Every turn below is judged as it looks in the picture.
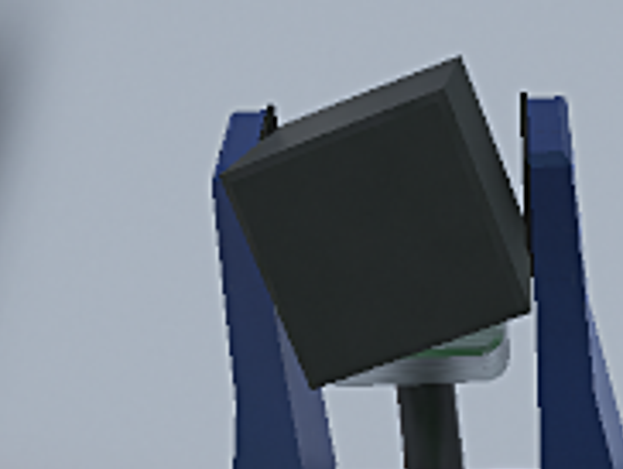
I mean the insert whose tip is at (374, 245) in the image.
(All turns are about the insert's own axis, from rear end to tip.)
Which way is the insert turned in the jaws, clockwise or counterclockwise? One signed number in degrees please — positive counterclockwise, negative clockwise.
+18
